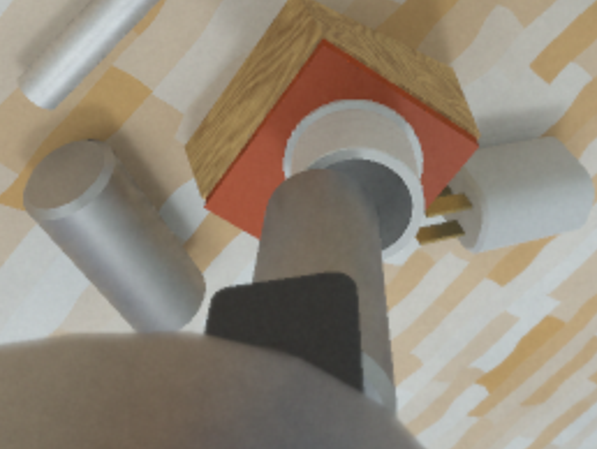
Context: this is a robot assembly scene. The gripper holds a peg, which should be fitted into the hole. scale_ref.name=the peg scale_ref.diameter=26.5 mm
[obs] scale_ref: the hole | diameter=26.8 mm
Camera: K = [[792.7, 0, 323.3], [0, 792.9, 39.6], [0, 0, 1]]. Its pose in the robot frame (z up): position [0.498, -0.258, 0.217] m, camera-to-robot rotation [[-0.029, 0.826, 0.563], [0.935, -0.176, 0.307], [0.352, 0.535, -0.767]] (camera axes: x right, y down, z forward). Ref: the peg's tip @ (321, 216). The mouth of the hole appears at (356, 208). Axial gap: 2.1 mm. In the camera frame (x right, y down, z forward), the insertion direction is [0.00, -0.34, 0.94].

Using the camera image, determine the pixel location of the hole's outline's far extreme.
(357, 256)

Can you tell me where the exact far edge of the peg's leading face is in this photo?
(323, 259)

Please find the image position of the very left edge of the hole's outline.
(300, 210)

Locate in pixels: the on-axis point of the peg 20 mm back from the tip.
(319, 261)

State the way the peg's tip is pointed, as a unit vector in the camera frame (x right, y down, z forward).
[0.02, -0.25, 0.97]

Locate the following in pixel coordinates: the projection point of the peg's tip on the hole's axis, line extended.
(356, 213)

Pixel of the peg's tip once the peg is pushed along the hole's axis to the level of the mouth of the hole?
(321, 212)

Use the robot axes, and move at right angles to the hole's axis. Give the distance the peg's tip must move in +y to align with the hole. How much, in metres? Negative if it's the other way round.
0.0078

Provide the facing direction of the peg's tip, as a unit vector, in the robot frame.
[0.33, 0.36, -0.87]

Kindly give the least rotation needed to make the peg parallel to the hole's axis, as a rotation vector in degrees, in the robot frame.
[-1, 5, 2]

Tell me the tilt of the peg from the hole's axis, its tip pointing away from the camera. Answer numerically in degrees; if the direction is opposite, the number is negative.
5

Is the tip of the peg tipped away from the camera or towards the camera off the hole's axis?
away

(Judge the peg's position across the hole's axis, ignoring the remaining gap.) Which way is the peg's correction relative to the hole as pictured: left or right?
Right

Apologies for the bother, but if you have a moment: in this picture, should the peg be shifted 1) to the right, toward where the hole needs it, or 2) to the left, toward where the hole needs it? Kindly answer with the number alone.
1
